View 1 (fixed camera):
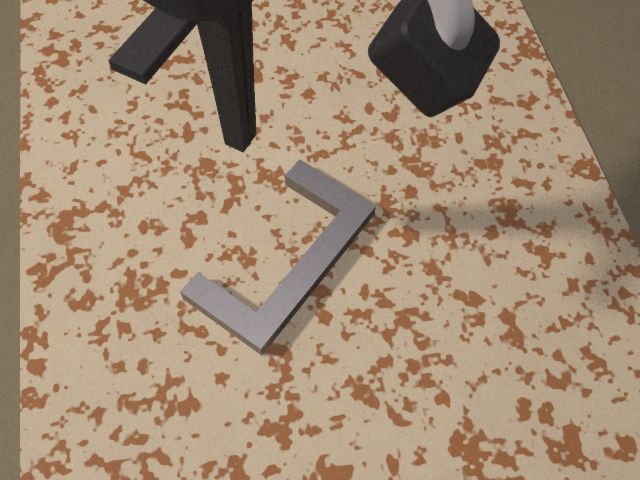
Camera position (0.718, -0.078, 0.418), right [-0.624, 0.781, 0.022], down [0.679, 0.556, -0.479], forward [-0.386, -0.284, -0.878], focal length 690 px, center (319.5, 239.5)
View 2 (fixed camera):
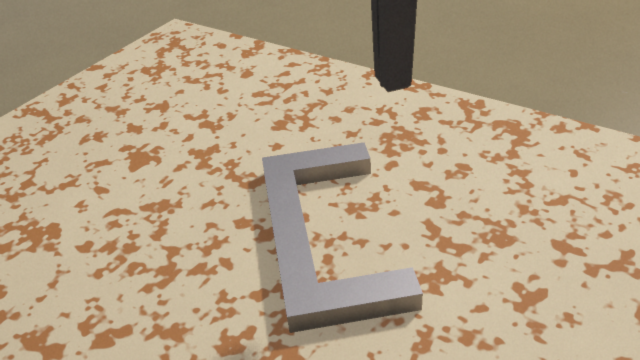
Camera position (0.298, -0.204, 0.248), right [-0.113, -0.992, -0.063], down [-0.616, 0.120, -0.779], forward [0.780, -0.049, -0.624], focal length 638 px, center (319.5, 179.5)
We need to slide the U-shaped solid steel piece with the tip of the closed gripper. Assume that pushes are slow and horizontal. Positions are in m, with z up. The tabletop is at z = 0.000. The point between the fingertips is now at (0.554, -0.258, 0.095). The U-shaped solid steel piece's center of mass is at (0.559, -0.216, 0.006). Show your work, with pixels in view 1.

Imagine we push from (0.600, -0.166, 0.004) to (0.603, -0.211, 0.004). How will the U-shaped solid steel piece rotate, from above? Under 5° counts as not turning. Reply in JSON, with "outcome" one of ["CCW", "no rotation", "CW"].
Center of mass: (293, 259)
Path: (312, 350) to (256, 311)
Looking along the push, its line passes 0.044 m left of the center of mass.
Pushing on the left turns it clockwise.
Answer: {"outcome": "CW"}
